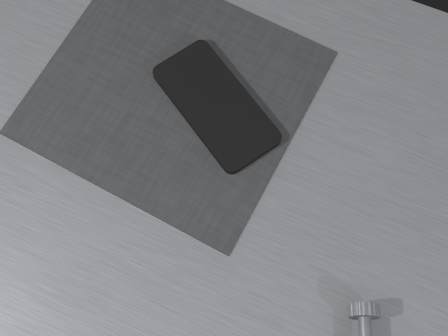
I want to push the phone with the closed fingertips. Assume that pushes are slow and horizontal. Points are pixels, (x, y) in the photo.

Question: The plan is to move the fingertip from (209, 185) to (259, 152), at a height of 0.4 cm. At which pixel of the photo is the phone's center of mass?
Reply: (215, 104)

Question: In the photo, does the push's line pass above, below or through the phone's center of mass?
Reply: Below it

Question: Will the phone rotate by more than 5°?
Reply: Yes.
